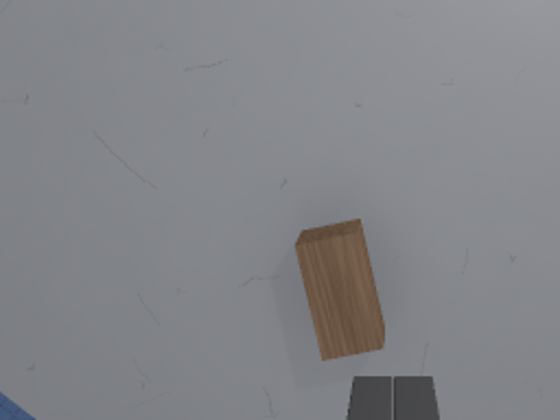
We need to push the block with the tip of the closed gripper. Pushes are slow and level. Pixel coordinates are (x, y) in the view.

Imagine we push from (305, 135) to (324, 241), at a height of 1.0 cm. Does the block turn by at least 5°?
No
